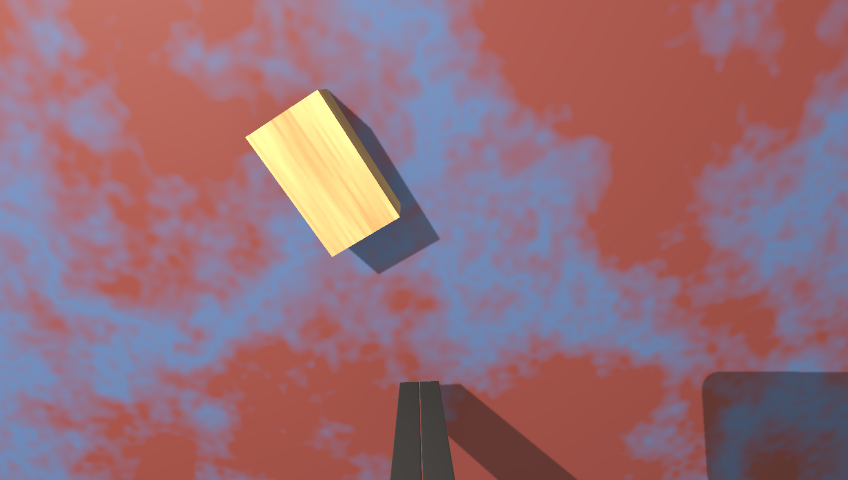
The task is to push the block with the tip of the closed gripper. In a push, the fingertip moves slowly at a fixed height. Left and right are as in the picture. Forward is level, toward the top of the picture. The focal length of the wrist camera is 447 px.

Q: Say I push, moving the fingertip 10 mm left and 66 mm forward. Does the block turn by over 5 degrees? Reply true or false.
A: true
